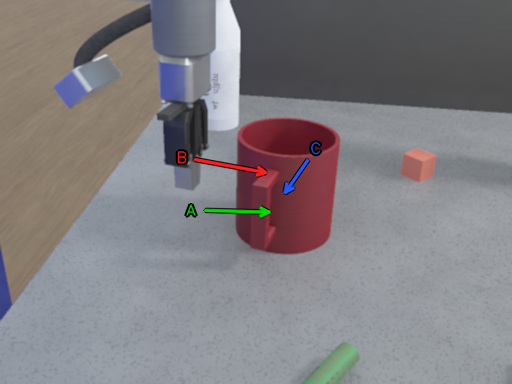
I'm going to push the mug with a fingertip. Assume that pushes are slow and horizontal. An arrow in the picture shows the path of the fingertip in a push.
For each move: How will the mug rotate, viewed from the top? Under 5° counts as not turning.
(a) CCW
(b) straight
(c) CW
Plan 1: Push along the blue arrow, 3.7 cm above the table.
b
